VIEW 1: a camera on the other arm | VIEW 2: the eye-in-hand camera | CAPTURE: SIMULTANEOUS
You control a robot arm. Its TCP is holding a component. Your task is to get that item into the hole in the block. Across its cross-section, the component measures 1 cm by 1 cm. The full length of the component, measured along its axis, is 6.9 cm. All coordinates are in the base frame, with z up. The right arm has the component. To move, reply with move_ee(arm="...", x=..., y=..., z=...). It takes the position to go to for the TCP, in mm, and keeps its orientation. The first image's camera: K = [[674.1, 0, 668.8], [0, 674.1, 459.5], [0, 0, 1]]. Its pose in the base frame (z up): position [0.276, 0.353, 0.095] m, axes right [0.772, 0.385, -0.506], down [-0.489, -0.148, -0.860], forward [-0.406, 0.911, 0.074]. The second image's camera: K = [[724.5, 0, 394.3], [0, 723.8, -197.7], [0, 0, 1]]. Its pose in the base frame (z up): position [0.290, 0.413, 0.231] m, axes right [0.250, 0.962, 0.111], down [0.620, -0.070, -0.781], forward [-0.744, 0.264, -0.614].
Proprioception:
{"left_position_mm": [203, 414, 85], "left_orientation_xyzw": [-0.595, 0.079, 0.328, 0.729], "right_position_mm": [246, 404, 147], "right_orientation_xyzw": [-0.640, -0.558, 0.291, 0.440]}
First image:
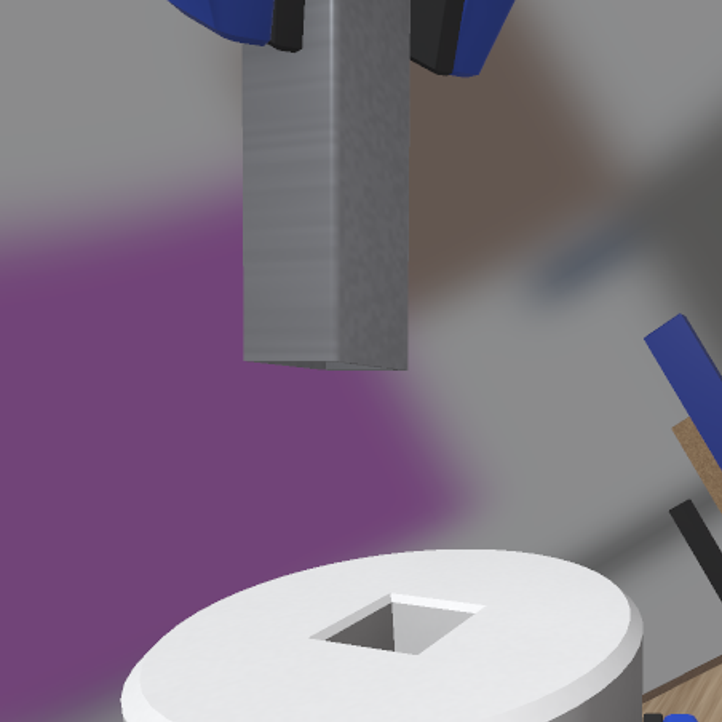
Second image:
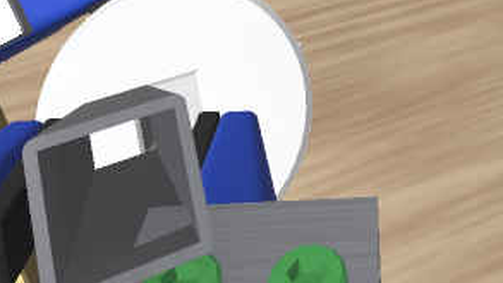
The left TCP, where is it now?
[203, 414, 85]
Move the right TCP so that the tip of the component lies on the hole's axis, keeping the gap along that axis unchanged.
move_ee(arm="right", x=247, y=409, z=146)
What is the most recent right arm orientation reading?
[-0.640, -0.558, 0.291, 0.440]
